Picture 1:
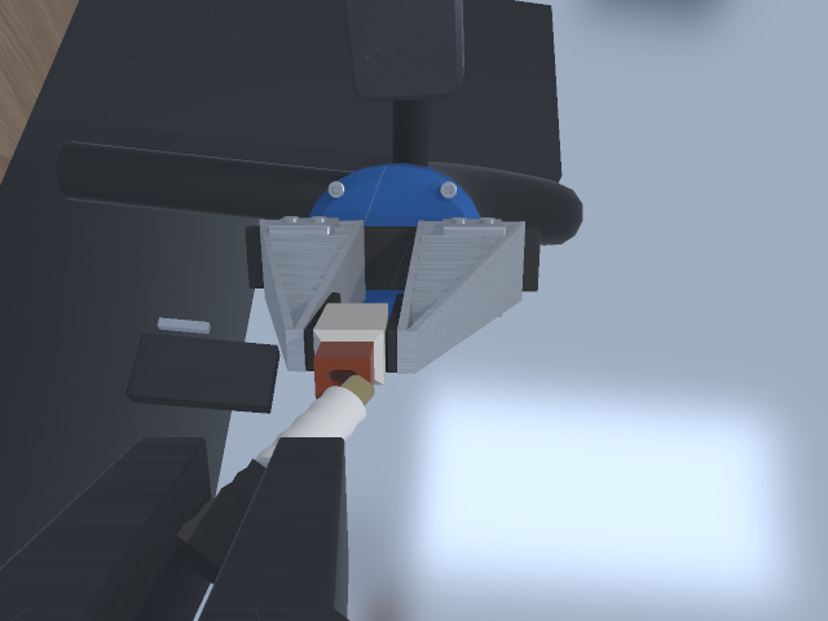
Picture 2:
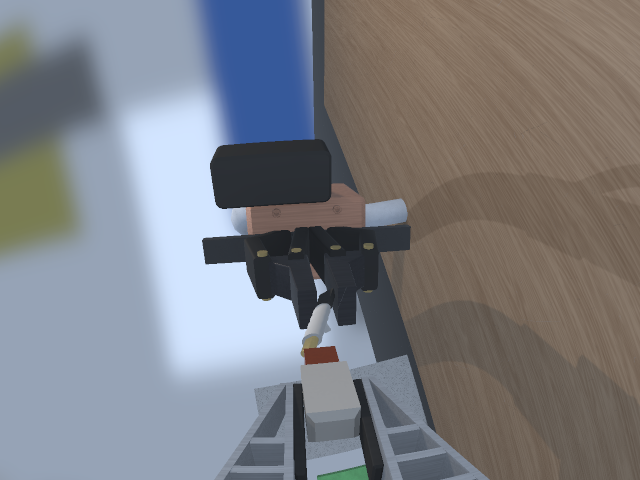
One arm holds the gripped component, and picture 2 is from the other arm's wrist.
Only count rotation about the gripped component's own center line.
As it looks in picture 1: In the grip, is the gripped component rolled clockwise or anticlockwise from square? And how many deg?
clockwise, 31 deg
